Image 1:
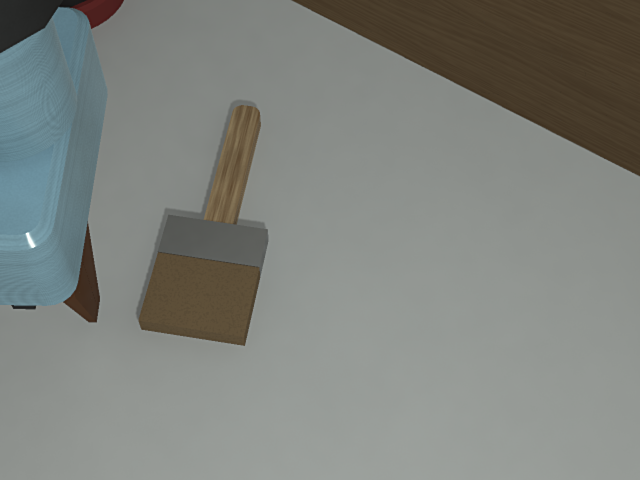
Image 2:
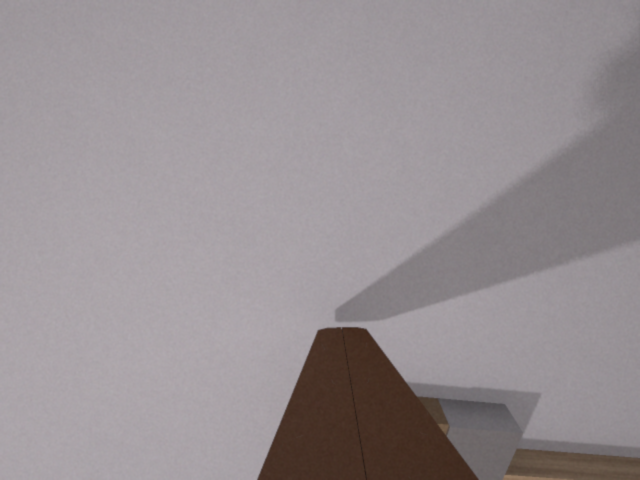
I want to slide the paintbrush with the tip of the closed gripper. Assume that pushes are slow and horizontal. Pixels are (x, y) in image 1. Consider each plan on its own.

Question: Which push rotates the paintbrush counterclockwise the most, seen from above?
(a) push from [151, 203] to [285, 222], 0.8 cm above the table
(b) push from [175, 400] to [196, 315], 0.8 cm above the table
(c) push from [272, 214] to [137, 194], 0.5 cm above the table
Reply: (c)

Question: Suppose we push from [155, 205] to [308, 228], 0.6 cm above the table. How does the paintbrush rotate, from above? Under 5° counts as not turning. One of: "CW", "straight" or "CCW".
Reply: CW

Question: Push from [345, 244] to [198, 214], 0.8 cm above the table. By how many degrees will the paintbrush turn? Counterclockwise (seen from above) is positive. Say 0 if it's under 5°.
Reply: 25

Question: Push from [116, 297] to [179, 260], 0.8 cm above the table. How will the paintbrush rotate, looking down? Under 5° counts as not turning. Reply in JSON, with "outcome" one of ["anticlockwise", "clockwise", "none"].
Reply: {"outcome": "anticlockwise"}

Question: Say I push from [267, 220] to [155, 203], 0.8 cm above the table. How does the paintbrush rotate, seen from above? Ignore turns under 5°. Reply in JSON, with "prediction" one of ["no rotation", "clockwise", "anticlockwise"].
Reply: {"prediction": "anticlockwise"}

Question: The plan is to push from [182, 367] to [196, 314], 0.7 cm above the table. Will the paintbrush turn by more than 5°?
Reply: No

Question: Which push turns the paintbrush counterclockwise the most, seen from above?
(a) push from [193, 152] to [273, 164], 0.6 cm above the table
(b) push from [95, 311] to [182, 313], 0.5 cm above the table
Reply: (b)

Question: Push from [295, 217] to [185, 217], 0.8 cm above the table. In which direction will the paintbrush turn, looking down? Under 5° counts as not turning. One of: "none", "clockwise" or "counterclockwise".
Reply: counterclockwise

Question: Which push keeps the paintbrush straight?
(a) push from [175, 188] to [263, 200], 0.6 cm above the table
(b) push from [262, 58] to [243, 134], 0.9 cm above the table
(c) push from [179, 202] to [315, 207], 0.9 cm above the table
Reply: (b)
